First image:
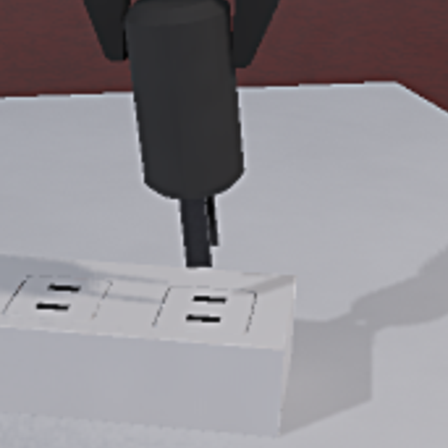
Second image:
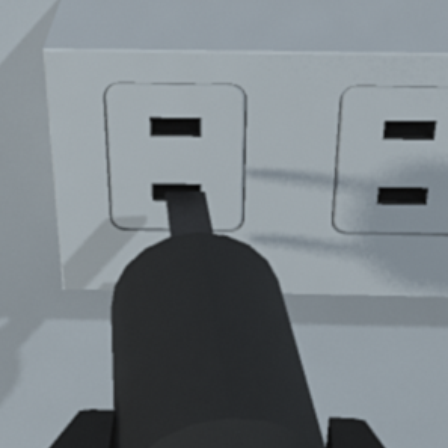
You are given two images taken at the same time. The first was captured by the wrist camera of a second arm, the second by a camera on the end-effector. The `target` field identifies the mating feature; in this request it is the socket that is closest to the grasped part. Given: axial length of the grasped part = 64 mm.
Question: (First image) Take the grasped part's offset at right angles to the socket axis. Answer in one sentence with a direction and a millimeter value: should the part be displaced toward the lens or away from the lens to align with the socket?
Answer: It should be displaced 6 mm toward the lens.
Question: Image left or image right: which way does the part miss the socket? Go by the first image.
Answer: Image left
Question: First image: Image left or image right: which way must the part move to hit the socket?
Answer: Image right
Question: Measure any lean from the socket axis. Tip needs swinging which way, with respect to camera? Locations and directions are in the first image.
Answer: Toward the camera.
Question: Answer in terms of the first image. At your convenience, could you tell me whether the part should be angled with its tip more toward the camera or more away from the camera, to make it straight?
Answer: Toward
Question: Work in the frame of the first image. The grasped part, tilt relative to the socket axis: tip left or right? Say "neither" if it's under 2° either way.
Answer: Right
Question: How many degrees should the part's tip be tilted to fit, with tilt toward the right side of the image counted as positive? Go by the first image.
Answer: -8°
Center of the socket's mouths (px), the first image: (206, 308)
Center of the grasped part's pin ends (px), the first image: (203, 256)
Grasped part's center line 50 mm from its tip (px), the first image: (182, 58)
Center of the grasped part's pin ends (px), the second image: (185, 229)
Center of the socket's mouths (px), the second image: (175, 160)
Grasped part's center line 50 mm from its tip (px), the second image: (216, 439)
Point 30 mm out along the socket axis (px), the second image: (164, 267)
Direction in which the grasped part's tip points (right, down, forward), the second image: [-0.08, -0.44, 0.90]
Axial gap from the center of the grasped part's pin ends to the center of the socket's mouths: 12 mm
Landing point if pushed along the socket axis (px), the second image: (188, 191)
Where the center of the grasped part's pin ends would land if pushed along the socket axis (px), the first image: (201, 299)
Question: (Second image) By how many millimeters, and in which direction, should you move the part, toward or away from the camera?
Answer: 6 mm toward the camera
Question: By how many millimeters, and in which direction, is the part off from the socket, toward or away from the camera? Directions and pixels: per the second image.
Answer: 6 mm away from the camera
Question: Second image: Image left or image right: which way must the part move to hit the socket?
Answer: Image left
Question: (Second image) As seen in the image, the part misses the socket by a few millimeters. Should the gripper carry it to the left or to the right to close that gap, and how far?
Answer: To the left, 3 mm
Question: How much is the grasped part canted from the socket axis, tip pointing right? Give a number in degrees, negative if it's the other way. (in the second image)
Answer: -7
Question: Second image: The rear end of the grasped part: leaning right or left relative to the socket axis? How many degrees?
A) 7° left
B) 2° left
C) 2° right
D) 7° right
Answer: D
